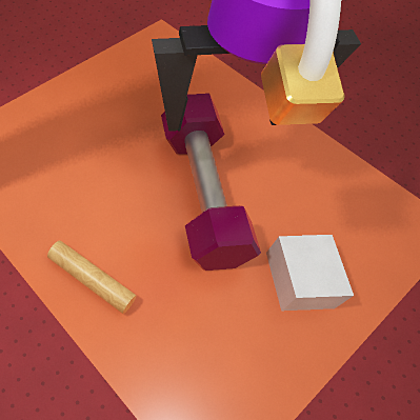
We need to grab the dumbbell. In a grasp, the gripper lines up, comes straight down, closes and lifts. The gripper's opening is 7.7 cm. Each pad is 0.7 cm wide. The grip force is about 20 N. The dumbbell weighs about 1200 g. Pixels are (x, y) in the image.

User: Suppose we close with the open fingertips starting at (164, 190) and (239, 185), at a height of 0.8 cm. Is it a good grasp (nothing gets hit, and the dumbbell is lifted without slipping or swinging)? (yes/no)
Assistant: yes
